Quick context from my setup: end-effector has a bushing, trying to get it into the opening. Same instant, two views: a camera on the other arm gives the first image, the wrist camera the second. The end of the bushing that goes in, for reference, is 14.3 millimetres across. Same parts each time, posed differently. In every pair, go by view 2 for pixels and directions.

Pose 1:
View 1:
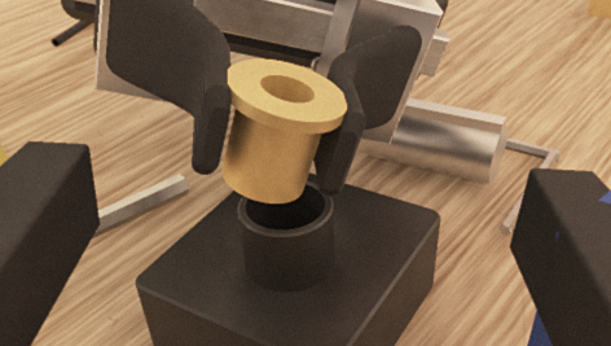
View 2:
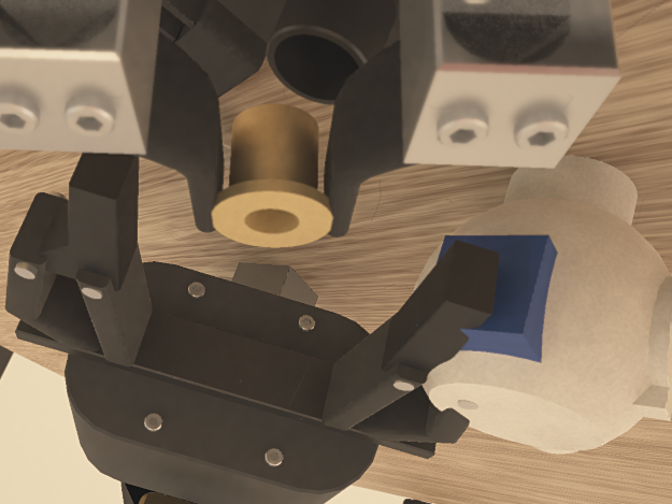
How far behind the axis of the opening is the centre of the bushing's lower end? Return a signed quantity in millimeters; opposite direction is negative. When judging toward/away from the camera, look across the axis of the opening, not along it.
+5.6
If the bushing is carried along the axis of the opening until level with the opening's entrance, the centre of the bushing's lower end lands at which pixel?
(295, 82)
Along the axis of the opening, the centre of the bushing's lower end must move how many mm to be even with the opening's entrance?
9.9 mm

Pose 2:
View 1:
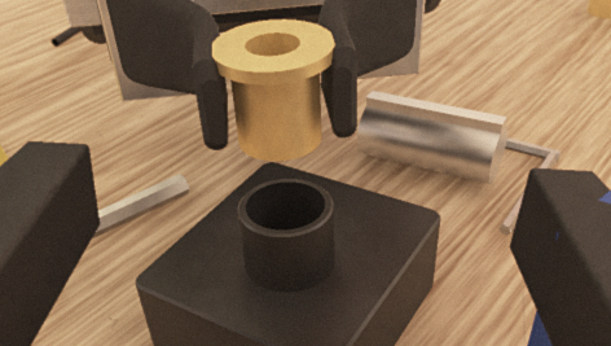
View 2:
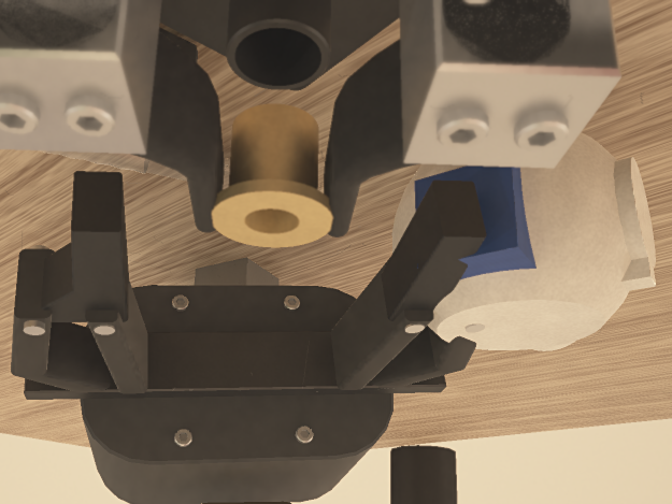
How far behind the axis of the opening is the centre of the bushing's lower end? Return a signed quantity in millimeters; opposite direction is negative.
0.0
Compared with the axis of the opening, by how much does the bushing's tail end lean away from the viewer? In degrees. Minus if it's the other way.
0
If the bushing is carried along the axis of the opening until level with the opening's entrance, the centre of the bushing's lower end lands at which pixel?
(278, 58)
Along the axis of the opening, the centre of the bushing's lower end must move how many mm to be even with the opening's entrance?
14.2 mm

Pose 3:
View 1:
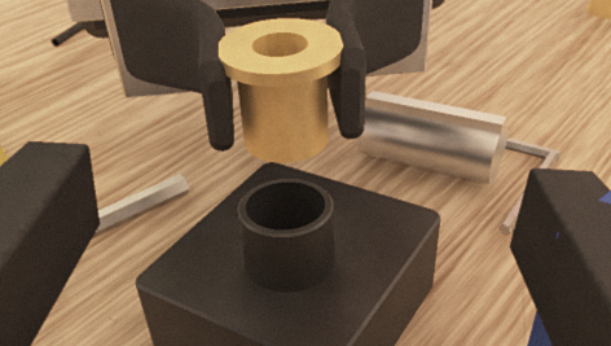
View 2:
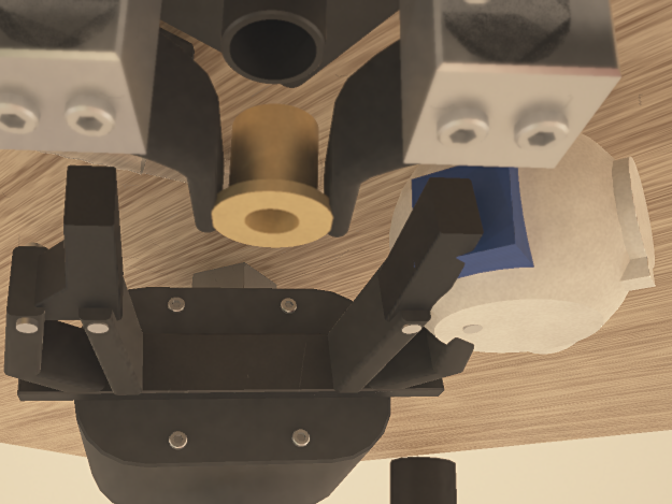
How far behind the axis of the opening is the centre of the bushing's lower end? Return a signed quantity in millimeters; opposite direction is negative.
+1.3
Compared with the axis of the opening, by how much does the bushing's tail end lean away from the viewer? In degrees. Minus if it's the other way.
+1
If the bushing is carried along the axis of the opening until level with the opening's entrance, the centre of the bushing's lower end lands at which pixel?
(278, 56)
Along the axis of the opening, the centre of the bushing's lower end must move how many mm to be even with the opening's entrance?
14.7 mm

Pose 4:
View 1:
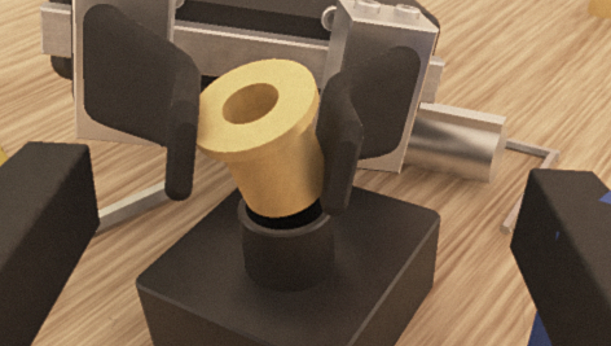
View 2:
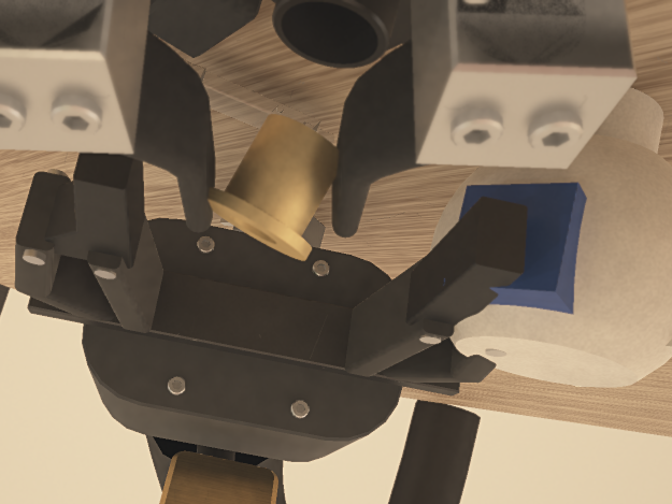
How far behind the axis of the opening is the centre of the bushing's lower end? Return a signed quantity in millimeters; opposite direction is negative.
+10.4
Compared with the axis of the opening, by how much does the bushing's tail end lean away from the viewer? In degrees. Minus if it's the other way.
+10
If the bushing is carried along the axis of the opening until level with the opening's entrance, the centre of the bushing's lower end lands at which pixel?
(324, 72)
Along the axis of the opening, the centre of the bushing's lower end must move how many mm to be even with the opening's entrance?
12.2 mm

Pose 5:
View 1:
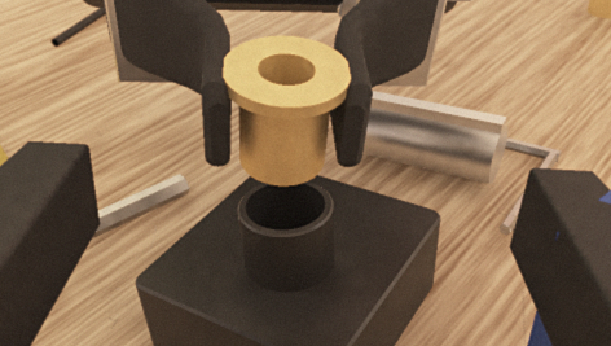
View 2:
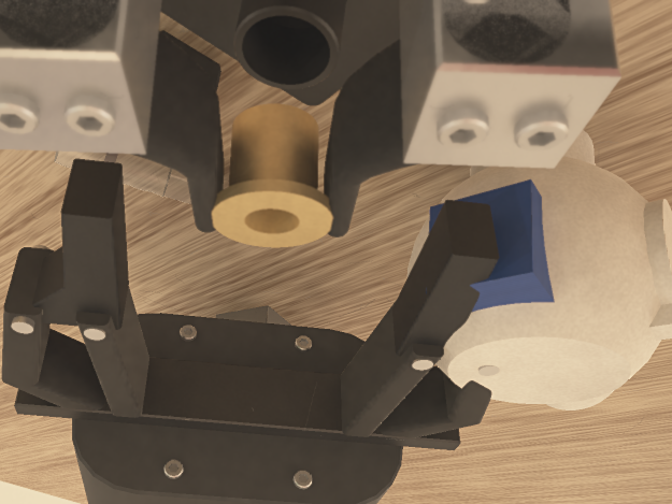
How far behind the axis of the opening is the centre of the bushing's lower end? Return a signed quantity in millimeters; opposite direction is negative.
+4.2
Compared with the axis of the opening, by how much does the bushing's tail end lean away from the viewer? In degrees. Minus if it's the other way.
+6
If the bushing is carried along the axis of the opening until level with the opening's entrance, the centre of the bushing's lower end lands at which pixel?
(285, 71)
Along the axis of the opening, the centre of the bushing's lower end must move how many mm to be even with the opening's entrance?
13.0 mm

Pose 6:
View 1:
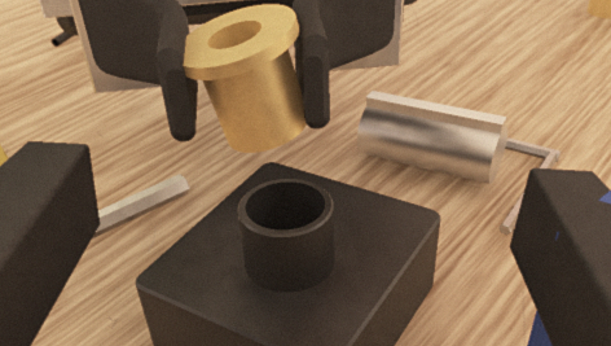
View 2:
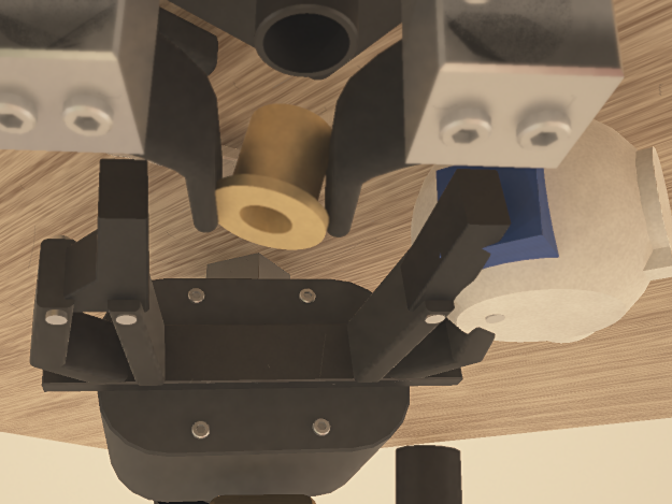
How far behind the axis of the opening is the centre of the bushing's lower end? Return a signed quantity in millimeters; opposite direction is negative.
+0.6
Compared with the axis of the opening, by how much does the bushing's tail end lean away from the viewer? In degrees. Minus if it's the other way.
-1
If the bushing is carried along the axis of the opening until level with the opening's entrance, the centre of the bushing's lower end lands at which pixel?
(294, 47)
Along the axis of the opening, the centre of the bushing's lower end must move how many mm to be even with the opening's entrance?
16.9 mm
